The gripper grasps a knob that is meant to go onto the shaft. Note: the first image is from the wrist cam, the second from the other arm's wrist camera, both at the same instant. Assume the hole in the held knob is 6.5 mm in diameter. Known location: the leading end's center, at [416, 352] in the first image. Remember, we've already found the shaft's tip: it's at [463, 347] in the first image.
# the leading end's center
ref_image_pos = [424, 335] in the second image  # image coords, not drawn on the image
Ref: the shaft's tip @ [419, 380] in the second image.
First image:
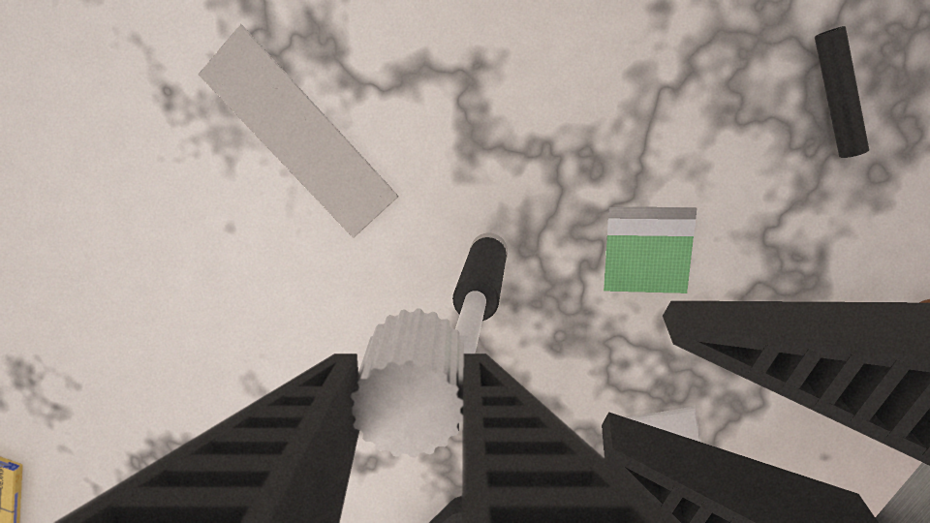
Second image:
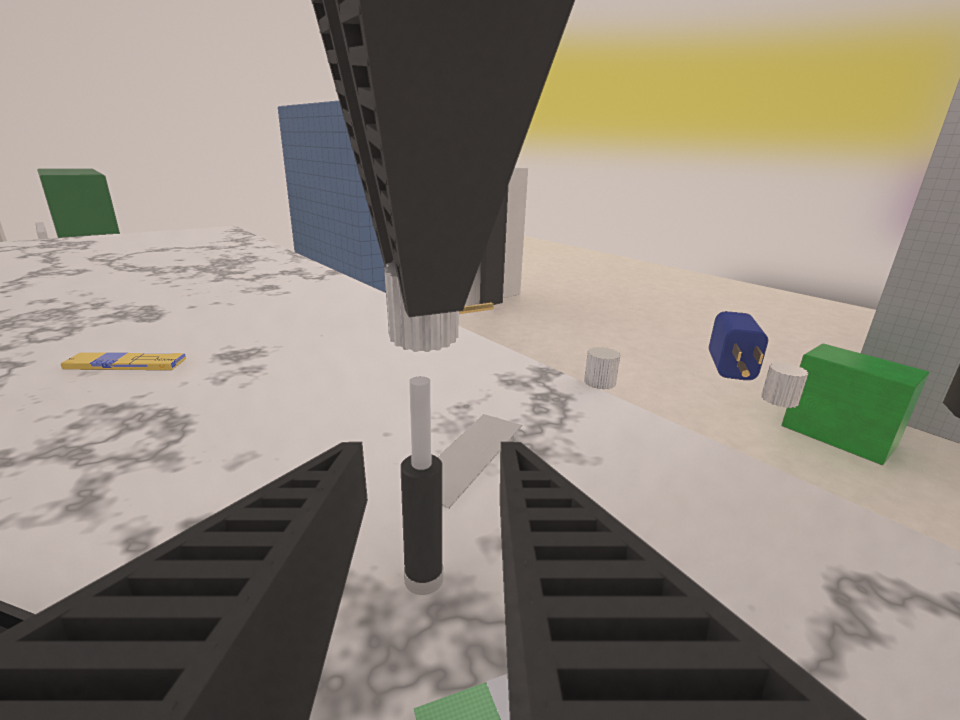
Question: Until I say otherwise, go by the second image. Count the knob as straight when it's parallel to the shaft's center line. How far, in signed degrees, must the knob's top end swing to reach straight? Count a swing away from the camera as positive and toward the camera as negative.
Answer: +7°
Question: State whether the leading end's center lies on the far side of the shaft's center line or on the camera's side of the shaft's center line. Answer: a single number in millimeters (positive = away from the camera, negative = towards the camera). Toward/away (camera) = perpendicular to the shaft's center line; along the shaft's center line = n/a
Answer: 9.5
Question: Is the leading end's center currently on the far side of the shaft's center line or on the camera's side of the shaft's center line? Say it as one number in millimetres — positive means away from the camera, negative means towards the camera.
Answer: 9.5
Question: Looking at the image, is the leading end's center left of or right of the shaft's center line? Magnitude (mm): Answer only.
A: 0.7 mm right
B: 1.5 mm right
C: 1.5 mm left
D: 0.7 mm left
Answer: B
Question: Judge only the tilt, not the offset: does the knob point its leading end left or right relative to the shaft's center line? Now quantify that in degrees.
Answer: 1° right
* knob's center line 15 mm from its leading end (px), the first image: [410, 391]
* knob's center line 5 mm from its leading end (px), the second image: [423, 320]
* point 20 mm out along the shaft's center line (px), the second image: [418, 315]
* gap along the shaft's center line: 10.6 mm
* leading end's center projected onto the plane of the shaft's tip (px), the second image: [424, 367]
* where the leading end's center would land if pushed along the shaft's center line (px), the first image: [425, 331]
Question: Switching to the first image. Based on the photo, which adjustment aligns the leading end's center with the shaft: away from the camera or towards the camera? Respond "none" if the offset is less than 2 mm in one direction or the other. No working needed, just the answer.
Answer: none
